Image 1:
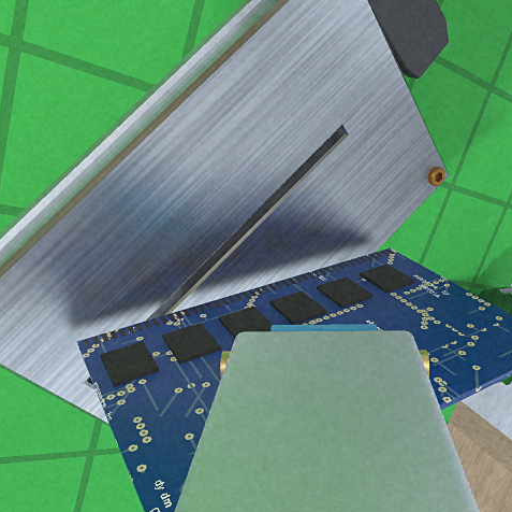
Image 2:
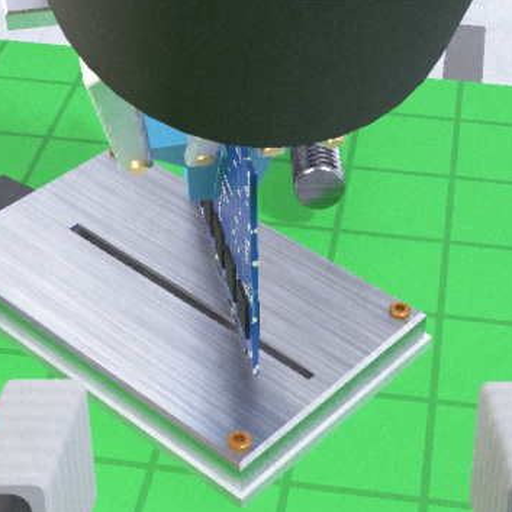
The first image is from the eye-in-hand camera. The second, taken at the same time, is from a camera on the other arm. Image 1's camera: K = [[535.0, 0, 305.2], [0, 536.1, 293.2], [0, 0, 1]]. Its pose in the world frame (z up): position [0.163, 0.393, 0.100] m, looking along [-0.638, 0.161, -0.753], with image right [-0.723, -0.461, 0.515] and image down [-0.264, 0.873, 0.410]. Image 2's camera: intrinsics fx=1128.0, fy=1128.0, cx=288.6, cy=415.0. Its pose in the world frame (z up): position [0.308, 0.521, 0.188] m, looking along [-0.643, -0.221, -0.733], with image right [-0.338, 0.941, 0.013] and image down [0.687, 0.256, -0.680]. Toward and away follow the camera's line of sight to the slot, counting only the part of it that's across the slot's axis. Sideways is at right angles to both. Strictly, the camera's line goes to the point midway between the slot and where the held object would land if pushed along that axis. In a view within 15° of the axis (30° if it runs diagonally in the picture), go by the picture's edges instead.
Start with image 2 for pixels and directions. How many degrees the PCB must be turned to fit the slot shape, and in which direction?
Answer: 34° counterclockwise
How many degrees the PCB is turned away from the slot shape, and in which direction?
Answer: 34° clockwise
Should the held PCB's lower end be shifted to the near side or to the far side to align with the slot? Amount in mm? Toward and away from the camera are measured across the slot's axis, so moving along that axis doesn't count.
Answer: 9 mm to the near side
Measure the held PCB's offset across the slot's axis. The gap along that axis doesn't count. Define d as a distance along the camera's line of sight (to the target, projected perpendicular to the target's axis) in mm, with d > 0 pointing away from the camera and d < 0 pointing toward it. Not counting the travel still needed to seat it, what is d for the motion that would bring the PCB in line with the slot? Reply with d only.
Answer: -9
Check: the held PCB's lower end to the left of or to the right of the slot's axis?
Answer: Right
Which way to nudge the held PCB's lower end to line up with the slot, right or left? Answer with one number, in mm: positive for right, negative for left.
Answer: -10
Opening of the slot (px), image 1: (221, 254)
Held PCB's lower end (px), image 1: (254, 290)
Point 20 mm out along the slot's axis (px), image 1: (255, 285)
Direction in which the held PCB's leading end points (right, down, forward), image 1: [-0.51, -0.41, 0.75]
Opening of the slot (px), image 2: (185, 296)
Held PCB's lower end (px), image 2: (218, 263)
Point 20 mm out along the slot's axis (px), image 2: (181, 239)
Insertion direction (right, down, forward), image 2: [-0.01, 0.68, 0.73]
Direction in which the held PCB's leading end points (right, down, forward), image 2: [-0.01, 0.68, 0.73]
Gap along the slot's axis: 4 mm
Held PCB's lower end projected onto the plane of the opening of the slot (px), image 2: (218, 274)
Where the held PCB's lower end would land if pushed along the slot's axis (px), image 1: (248, 284)
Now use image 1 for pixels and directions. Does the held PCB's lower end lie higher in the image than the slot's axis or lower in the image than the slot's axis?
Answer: Lower
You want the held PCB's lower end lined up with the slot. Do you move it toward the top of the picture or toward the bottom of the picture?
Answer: Up
